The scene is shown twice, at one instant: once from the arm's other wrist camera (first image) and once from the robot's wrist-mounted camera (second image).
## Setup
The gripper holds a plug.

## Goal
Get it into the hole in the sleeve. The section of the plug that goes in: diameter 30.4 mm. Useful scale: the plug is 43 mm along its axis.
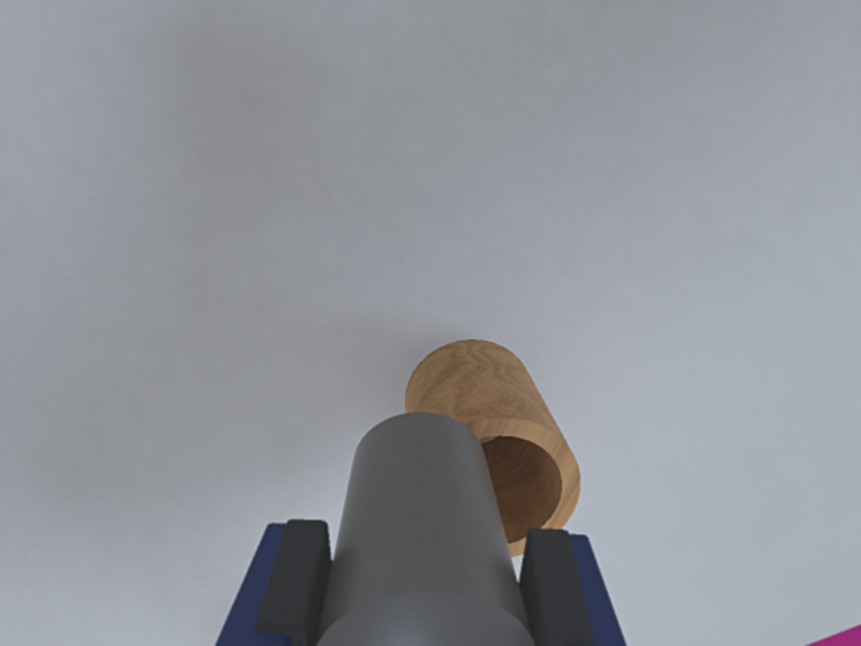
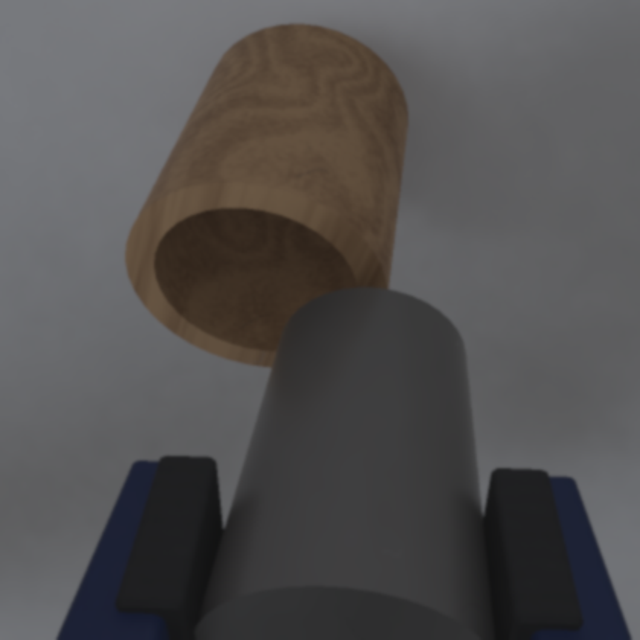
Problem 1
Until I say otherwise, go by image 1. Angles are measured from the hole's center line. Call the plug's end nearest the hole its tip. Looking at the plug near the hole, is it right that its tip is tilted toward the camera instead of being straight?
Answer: Yes

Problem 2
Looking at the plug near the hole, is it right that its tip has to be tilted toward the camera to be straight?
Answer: No

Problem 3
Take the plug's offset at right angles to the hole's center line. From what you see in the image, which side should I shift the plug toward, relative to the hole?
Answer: The right

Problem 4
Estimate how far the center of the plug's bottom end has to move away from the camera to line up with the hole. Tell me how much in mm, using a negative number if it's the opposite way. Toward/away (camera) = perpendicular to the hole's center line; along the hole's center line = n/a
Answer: 13.5

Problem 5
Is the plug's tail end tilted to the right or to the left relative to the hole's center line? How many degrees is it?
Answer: left, 2.8°

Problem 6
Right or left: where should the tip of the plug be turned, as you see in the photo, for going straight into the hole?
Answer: left

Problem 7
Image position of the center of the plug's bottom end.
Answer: (419, 466)

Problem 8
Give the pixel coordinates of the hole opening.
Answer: (496, 493)

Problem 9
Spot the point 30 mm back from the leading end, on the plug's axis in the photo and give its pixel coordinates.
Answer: (422, 588)

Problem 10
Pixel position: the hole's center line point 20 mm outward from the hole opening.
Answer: (515, 559)

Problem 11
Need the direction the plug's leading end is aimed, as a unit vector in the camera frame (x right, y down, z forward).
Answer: [-0.04, -0.43, 0.90]

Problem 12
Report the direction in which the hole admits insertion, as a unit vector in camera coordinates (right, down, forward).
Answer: [-0.07, -0.35, 0.93]

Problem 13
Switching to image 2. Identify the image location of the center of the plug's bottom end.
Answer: (372, 357)

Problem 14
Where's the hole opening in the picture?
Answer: (255, 285)

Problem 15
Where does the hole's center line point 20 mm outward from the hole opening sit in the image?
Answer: (220, 400)

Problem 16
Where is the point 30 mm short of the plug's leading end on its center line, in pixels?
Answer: (354, 546)

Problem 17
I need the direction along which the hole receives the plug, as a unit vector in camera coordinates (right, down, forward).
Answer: [0.12, -0.63, 0.76]

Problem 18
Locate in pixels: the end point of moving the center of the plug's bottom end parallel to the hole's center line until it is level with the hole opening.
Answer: (374, 341)

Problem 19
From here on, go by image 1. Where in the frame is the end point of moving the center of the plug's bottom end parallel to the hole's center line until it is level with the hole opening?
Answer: (418, 458)
